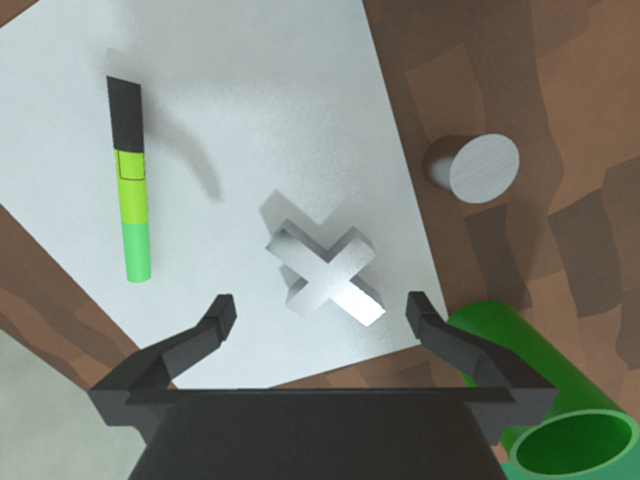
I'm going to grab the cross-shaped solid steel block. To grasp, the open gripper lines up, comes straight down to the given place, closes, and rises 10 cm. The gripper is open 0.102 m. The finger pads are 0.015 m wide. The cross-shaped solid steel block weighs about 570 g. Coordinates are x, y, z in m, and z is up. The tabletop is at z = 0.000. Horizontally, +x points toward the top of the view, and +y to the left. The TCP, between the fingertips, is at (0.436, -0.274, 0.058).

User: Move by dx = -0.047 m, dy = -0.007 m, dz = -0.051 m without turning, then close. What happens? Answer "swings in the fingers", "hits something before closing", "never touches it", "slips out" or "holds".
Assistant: slips out

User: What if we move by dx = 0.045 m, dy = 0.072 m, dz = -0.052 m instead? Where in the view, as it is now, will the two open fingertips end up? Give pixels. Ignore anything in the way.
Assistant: (152, 209) and (291, 206)

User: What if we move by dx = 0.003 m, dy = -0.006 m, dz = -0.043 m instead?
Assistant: (261, 265) and (396, 263)

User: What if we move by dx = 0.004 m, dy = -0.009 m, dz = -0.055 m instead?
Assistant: (269, 257) and (396, 255)

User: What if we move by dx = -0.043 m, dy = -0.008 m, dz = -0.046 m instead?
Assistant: (269, 311) and (391, 310)

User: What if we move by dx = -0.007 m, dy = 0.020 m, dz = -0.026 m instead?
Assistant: (221, 289) and (364, 287)

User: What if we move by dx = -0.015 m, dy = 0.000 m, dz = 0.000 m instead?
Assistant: (238, 324) and (402, 323)

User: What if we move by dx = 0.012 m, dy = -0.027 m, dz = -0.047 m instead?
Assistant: (289, 253) and (425, 251)

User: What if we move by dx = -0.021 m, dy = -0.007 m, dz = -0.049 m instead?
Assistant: (267, 287) and (392, 285)
